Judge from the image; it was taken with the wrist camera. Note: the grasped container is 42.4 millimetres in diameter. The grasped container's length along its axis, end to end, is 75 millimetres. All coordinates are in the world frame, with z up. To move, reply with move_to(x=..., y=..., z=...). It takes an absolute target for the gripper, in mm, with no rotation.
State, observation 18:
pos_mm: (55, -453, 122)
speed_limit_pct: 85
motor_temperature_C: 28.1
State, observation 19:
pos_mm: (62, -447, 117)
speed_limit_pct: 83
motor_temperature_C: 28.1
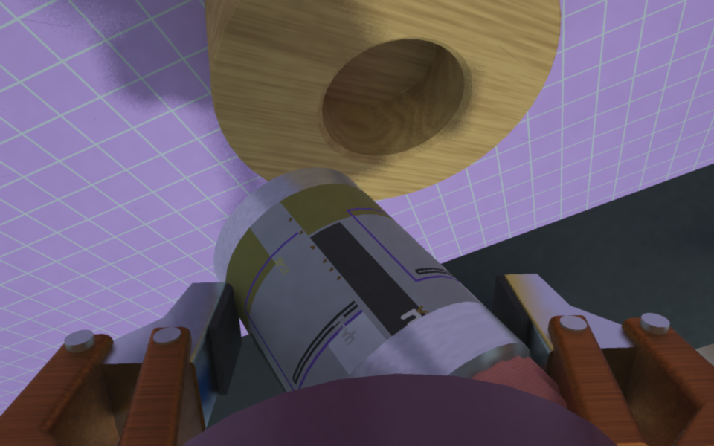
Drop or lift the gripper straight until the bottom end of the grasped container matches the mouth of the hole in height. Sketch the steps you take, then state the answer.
Now at (62, -447, 117)
Move by (0, 0, -45)
x: 62 + 0 = 62
y: -447 + 0 = -447
z: 117 - 45 = 72
Final answer: move_to(x=62, y=-447, z=72)

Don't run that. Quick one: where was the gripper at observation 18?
(55, -453, 122)
